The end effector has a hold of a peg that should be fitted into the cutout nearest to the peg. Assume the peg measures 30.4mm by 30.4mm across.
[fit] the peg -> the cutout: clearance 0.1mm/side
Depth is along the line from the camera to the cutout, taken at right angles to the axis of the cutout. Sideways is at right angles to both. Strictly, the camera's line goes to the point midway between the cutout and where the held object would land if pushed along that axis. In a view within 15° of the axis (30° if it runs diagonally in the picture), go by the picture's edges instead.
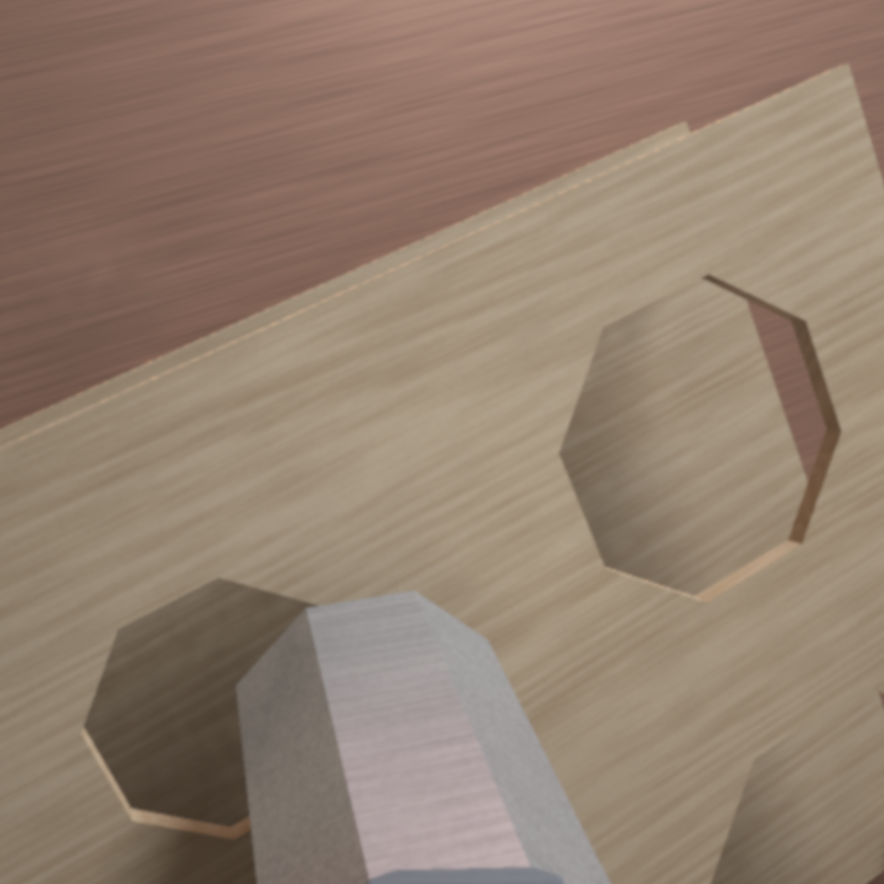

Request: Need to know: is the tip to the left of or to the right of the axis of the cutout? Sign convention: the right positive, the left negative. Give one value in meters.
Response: 0.0149
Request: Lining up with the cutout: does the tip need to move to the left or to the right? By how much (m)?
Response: Left, 0.0149 m
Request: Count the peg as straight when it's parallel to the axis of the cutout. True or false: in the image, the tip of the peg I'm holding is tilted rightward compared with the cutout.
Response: True
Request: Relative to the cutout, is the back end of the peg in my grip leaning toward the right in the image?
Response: No
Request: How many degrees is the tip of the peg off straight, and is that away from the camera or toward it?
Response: 14.1°, toward the camera
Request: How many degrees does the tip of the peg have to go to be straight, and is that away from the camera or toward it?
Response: 14.1°, away from the camera
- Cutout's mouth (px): (226, 710)
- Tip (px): (368, 704)
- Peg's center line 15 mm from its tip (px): (394, 791)
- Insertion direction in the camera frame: [-0.34, -0.11, 0.93]
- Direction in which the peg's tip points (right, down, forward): [-0.25, -0.41, 0.88]
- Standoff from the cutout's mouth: 0.0053 m
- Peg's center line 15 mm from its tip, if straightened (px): (405, 752)
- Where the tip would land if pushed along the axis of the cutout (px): (357, 689)
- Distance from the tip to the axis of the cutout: 0.0164 m
